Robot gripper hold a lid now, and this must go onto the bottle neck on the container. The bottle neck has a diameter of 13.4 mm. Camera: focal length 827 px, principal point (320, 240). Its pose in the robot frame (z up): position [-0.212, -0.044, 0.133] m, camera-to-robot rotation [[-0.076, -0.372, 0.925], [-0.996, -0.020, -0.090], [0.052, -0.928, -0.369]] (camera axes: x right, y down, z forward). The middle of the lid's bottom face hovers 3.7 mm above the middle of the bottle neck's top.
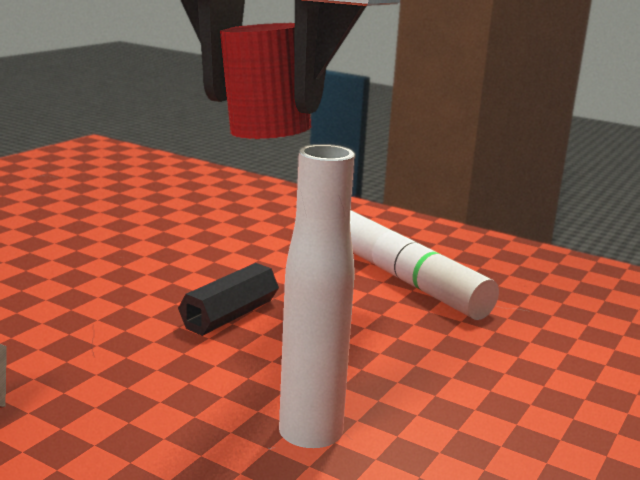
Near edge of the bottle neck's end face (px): (327, 159)
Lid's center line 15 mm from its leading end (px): (265, 67)
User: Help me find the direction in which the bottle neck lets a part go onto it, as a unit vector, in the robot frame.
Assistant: [0.00, 0.00, -1.00]
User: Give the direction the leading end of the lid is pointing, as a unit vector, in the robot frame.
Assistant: [-0.05, -0.11, -0.99]
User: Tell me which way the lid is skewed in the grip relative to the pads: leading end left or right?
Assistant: Right
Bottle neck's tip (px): (326, 151)
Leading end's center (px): (271, 129)
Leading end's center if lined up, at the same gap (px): (327, 136)
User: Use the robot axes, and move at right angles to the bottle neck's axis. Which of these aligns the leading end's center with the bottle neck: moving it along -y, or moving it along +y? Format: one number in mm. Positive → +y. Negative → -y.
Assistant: -13.4
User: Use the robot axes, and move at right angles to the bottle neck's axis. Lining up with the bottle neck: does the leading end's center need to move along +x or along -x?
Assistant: -x
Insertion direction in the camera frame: [-0.05, 0.93, 0.37]
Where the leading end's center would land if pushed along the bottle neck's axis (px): (270, 144)
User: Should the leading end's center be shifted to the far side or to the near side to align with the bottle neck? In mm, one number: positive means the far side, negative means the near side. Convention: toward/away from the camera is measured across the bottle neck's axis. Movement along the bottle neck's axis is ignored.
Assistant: -4.4
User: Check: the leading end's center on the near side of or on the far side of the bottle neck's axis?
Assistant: Far side
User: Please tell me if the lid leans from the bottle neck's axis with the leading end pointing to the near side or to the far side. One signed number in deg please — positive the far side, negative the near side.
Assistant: -2
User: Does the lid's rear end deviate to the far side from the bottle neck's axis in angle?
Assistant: Yes
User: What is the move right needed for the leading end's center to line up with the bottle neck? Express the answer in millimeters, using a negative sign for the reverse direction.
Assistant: 13.7
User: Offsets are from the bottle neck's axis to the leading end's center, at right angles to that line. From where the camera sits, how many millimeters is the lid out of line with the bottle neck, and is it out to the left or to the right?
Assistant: 13.7 mm, to the left
